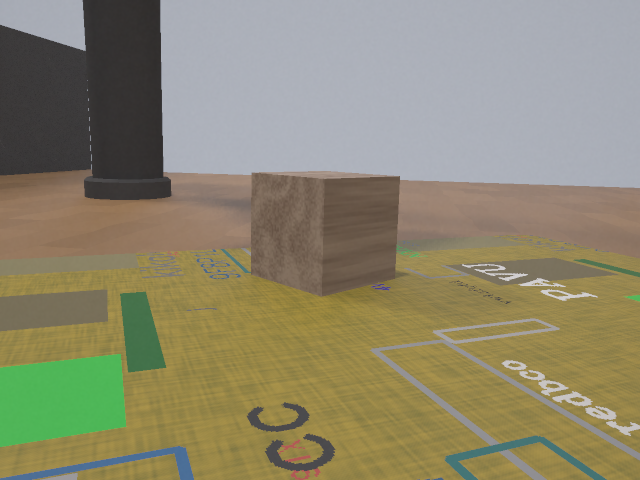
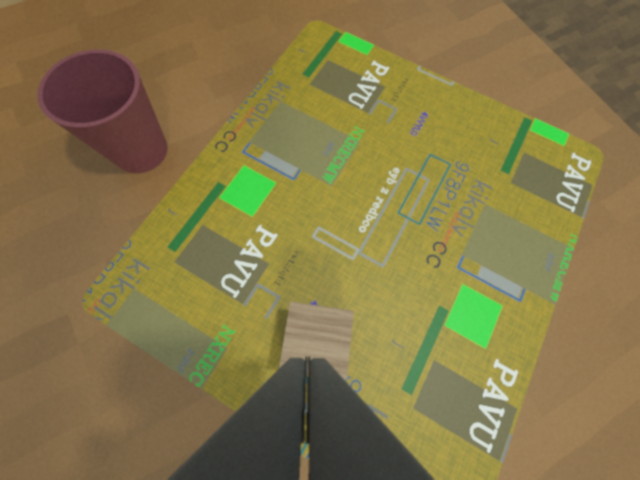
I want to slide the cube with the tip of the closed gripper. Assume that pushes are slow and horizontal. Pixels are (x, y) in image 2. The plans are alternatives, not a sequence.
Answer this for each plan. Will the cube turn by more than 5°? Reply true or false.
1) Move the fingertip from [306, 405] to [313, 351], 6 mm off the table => false
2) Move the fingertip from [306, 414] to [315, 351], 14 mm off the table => false
